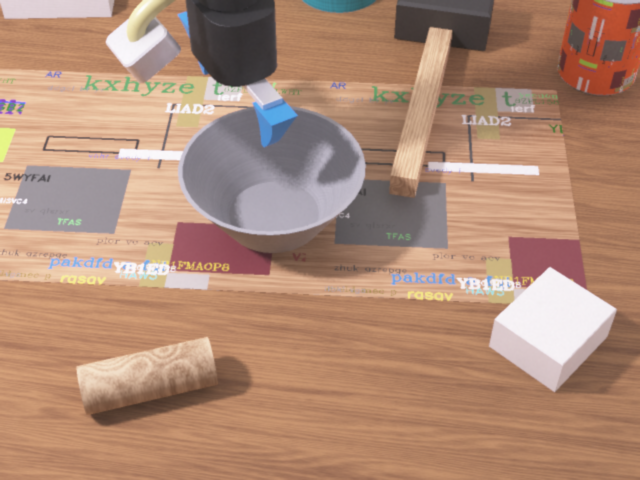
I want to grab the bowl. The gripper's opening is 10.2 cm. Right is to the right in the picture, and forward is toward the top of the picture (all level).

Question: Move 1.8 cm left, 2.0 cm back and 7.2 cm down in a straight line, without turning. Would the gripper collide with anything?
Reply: Yes
